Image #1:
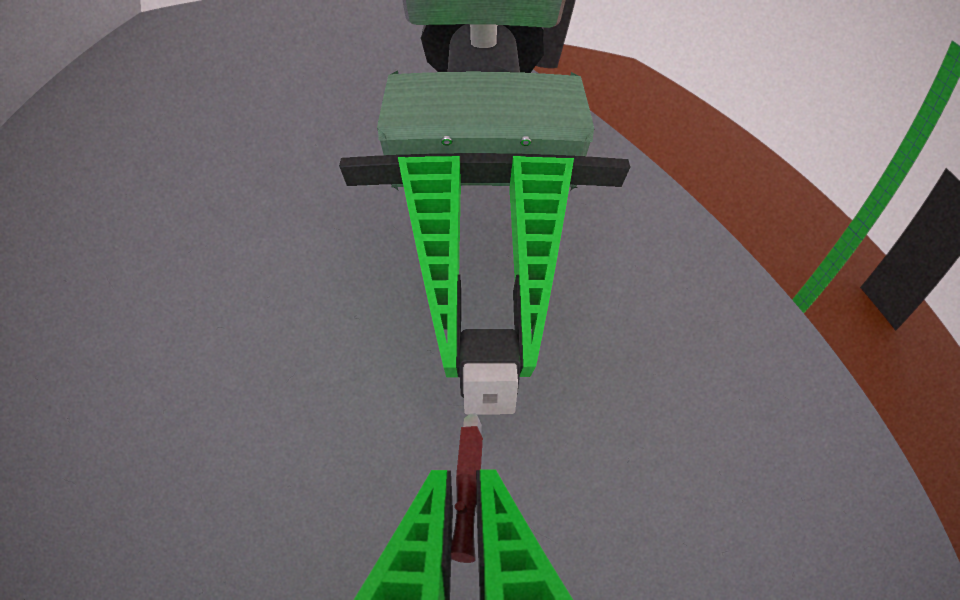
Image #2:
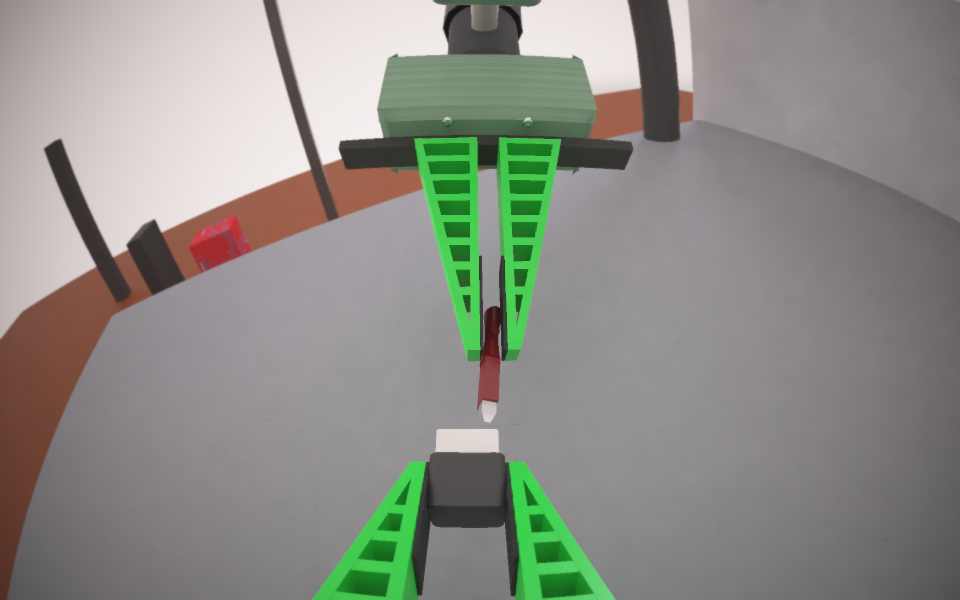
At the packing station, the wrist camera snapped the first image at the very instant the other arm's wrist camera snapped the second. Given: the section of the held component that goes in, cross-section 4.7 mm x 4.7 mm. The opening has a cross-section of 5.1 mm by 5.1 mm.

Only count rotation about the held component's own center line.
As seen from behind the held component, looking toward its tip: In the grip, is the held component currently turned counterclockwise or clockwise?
counterclockwise
